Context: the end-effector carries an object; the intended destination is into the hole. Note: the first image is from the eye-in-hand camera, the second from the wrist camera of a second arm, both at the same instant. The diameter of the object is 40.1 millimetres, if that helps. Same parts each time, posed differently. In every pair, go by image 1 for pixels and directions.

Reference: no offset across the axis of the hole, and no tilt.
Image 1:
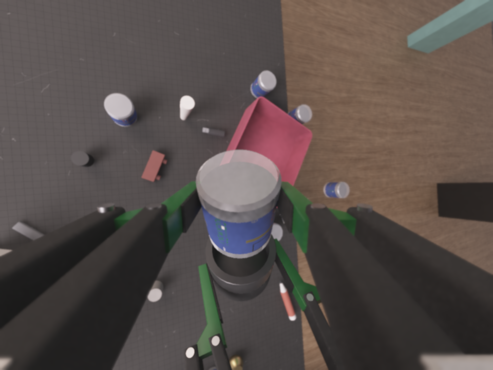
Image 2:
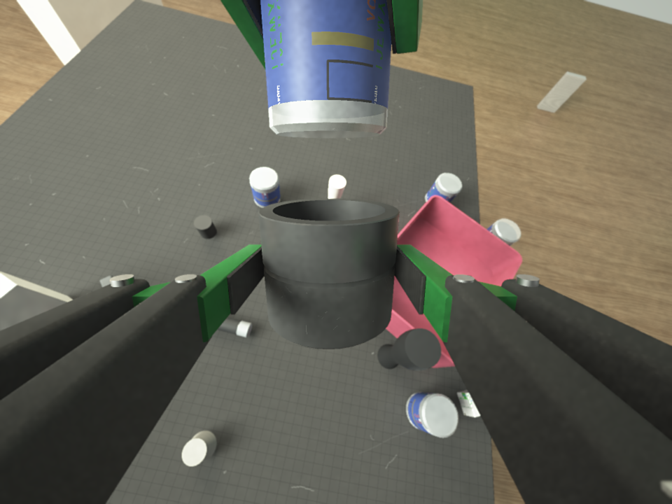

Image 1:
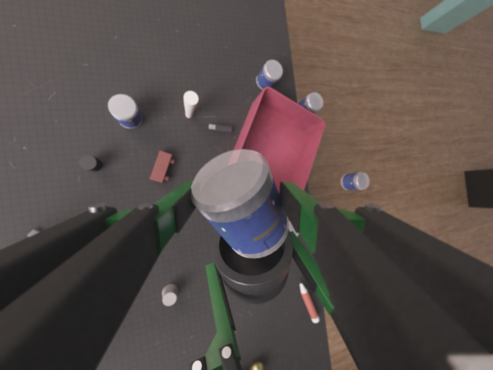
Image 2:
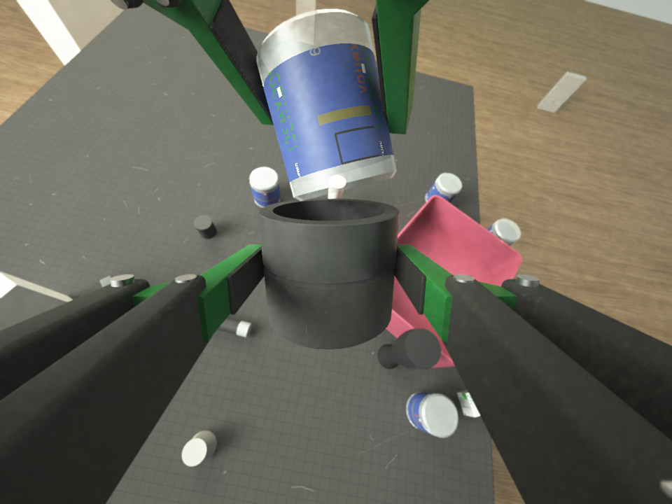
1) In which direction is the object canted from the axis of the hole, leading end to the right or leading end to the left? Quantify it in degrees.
Right, 15 degrees
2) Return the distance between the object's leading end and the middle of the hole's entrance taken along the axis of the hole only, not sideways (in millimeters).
6.7 mm

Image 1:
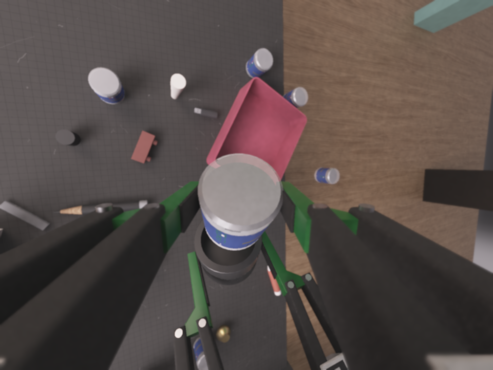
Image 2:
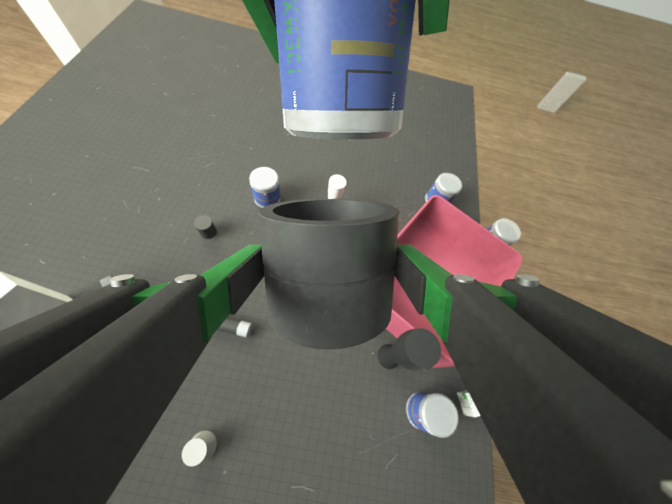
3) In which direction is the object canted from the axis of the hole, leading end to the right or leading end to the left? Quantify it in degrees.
Left, 3 degrees
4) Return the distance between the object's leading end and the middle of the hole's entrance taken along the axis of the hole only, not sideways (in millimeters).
26.6 mm

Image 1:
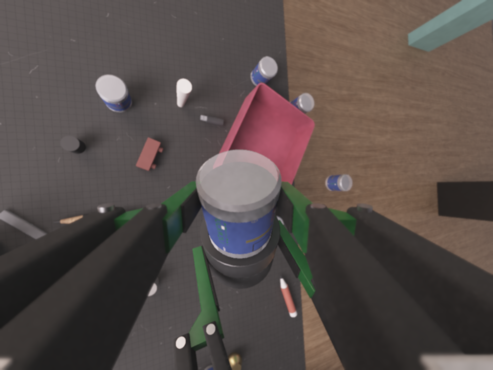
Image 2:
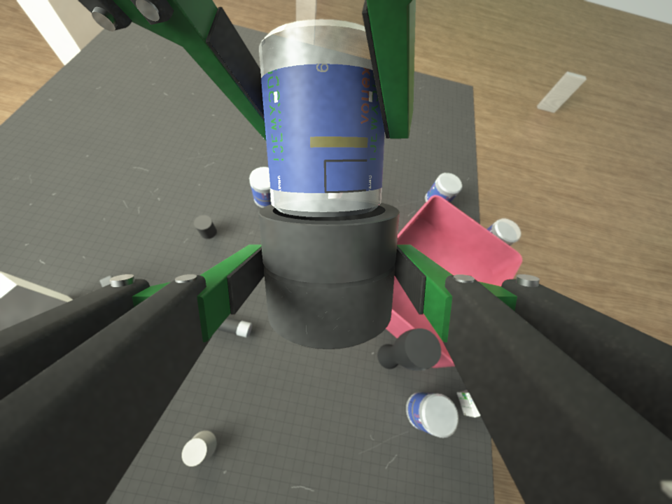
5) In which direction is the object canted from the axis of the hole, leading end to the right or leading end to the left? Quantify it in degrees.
0 degrees
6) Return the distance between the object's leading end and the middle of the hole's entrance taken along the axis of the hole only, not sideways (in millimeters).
1.0 mm

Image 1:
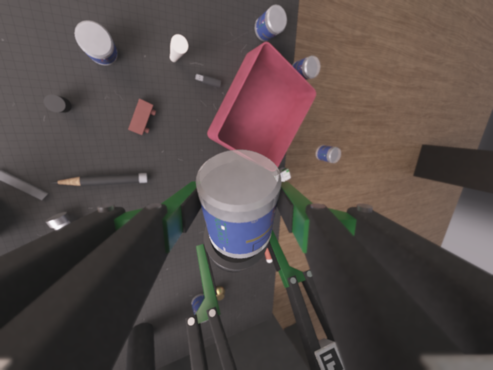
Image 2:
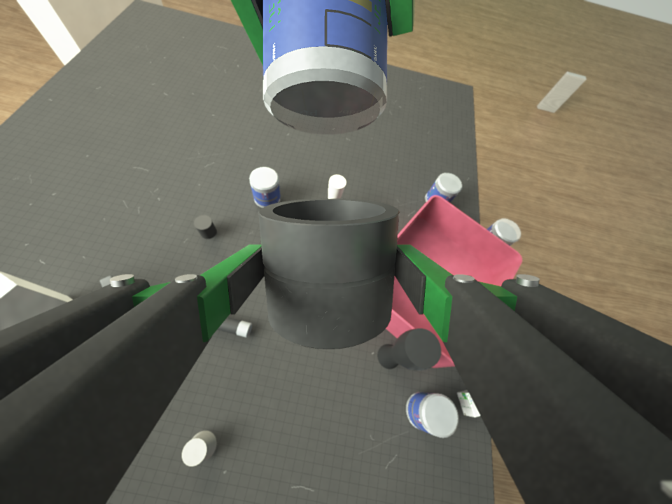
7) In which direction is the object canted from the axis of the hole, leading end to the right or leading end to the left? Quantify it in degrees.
Right, 5 degrees
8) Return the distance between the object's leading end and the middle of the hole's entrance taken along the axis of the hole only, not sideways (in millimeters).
32.6 mm

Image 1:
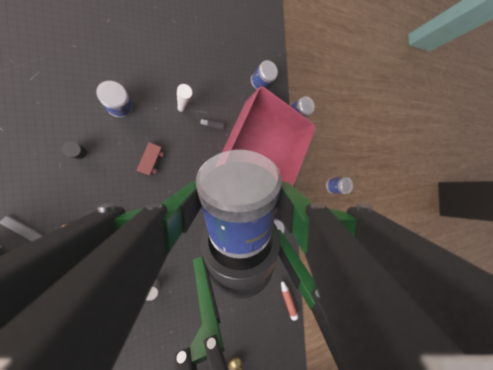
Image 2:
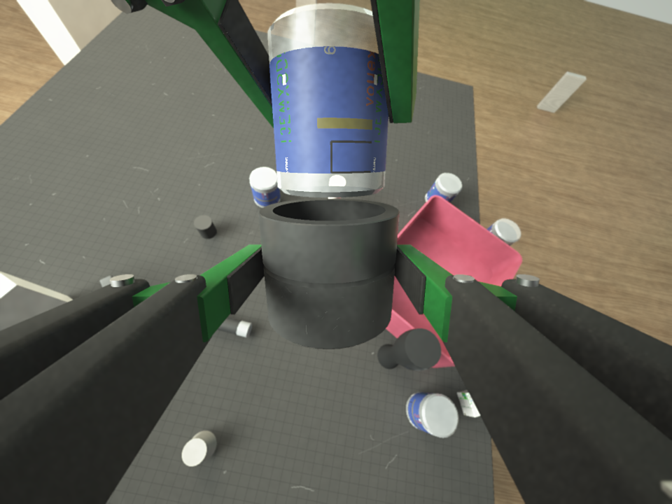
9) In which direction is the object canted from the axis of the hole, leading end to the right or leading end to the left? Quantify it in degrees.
0 degrees
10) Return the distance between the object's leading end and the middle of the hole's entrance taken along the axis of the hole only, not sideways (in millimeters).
6.4 mm
